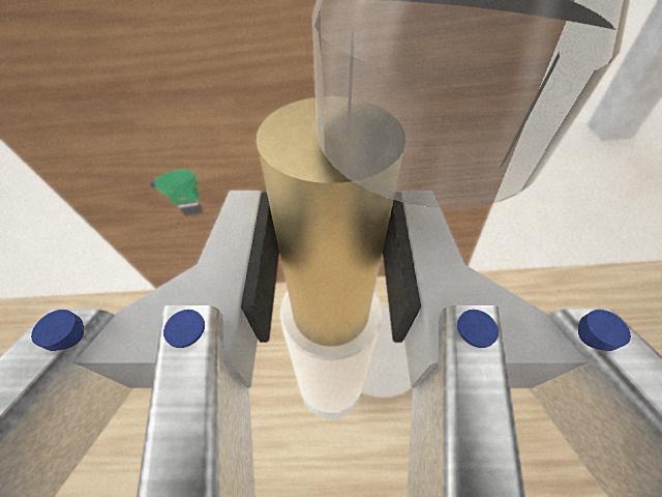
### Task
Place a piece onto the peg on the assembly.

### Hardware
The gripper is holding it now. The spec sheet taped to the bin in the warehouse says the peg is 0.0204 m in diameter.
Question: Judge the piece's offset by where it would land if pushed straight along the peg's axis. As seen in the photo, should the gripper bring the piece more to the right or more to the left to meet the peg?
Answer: It should bring it more to the left.
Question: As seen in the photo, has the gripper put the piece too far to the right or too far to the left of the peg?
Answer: It has put it too far to the right.
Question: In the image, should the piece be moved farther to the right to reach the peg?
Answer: No
